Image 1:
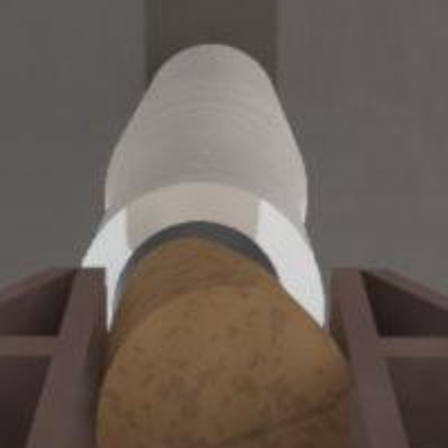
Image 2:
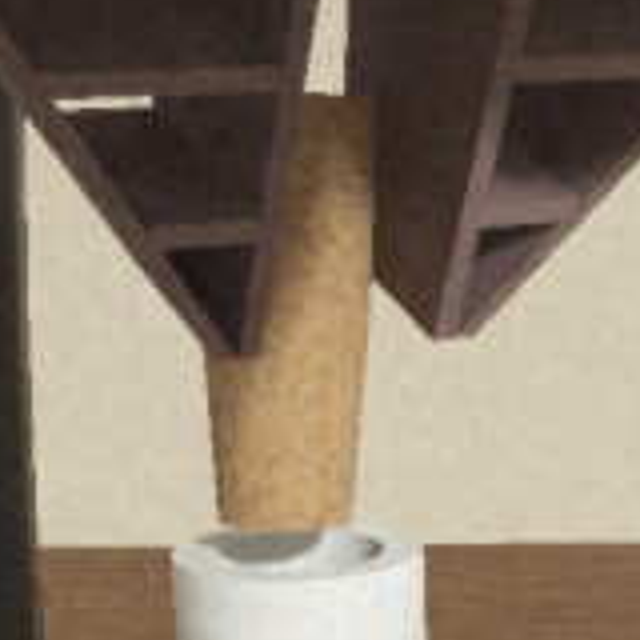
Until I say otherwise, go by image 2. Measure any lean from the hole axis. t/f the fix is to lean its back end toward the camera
true
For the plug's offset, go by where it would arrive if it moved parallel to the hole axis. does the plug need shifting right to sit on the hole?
yes
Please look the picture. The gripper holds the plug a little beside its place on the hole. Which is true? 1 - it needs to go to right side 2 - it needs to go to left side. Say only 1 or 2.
1
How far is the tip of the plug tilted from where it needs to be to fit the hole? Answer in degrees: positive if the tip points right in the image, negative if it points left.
-2.9°
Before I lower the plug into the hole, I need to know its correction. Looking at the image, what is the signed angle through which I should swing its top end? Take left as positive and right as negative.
2.9°
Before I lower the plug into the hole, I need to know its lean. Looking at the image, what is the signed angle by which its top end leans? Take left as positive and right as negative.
-2.9°
